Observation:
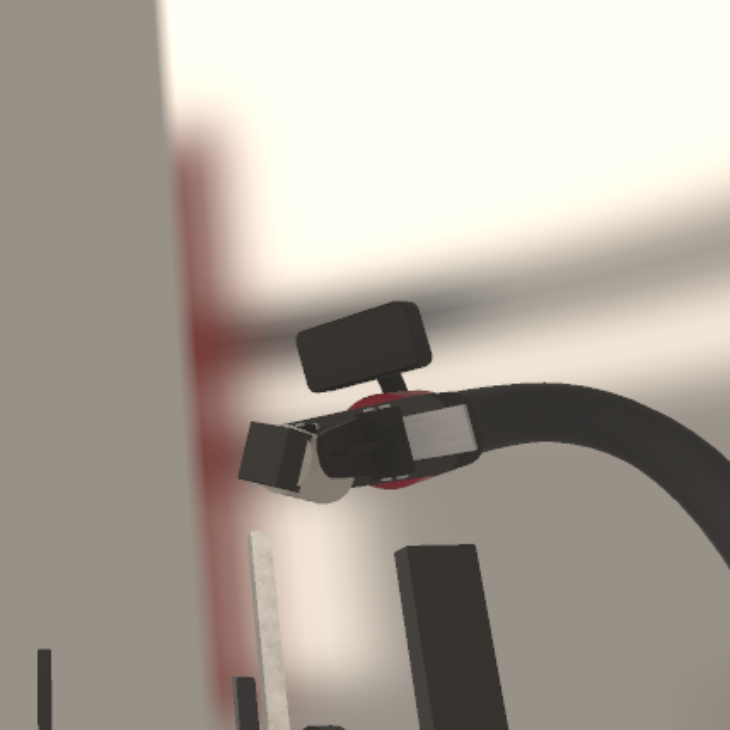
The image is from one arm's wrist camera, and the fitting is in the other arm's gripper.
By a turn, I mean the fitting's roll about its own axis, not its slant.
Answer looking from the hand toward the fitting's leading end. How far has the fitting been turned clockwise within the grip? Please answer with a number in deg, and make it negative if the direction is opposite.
-21
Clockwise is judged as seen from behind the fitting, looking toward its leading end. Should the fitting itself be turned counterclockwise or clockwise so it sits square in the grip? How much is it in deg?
clockwise, 21 degrees
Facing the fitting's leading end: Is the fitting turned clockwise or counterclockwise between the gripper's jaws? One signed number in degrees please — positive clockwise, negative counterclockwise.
21
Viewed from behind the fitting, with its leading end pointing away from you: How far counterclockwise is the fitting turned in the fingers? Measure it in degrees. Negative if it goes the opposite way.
21
